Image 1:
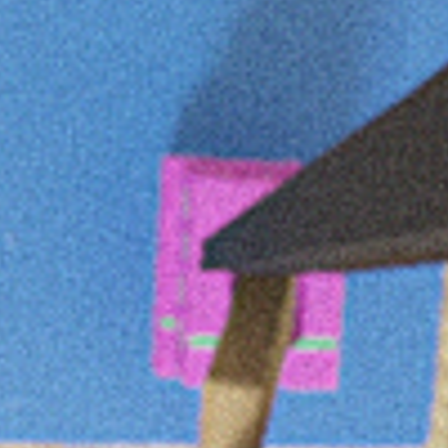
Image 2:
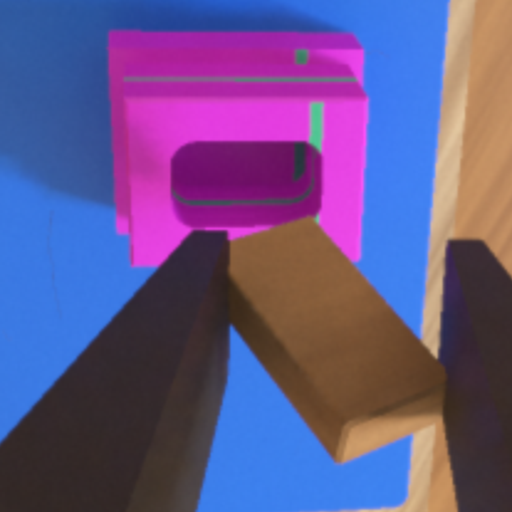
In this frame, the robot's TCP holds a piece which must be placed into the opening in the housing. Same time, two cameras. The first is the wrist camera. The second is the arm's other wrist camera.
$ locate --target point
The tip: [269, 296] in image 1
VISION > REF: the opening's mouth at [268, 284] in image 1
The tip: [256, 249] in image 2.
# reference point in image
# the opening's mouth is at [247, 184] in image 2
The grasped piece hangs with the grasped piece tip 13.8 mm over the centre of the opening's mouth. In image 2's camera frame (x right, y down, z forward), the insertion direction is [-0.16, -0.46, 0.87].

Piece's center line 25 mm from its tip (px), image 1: [235, 414]
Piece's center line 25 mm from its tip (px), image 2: [377, 398]
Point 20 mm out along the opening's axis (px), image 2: [262, 250]
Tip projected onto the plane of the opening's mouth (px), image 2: [246, 204]
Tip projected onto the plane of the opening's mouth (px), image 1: [249, 283]

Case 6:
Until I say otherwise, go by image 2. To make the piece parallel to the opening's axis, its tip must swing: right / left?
Right

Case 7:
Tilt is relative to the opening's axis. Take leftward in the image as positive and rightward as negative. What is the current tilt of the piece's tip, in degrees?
21°

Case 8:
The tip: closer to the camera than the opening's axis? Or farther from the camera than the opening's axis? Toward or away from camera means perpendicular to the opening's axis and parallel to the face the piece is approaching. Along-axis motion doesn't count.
Farther

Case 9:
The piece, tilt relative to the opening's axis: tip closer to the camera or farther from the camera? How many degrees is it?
Closer, 25 degrees

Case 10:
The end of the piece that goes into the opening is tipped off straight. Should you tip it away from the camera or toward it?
away

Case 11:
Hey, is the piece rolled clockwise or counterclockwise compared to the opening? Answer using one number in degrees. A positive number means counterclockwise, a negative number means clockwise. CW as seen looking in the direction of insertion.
0
